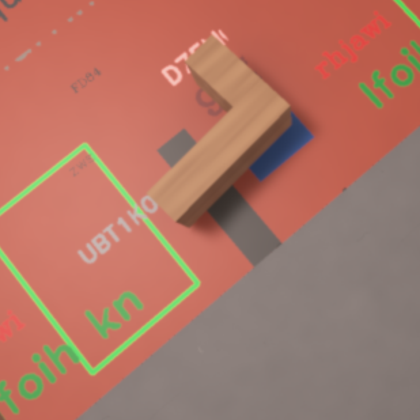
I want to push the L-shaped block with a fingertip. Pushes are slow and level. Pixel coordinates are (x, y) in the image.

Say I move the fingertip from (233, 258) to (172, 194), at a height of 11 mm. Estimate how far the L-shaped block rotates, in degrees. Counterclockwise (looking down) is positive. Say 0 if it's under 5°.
-34
